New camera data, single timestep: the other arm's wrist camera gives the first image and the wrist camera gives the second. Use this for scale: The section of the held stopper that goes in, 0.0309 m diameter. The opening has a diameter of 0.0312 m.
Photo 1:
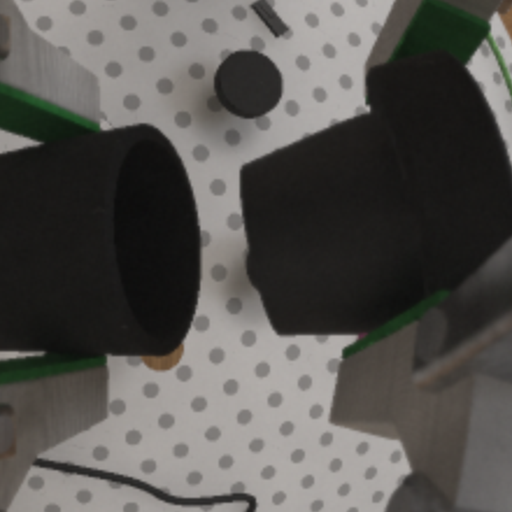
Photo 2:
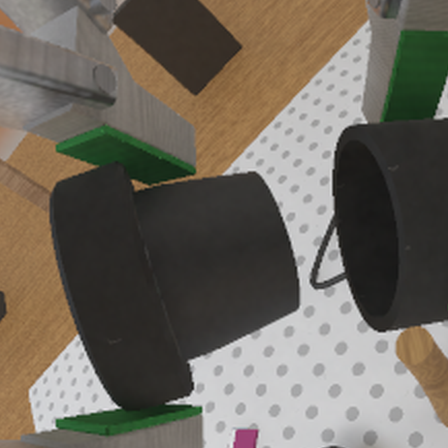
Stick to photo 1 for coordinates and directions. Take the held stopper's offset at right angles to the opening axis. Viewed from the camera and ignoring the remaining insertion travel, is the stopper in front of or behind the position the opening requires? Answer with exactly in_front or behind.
behind

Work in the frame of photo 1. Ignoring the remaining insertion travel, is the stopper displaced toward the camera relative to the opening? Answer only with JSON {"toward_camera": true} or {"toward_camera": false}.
{"toward_camera": false}

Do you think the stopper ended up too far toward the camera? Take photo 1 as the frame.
No

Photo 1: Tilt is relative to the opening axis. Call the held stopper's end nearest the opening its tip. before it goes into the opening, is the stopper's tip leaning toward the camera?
yes

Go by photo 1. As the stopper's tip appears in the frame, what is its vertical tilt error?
Tip tilted down

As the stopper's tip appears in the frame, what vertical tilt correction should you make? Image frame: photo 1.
Tip tilted up

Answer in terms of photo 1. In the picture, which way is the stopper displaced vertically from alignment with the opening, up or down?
Down
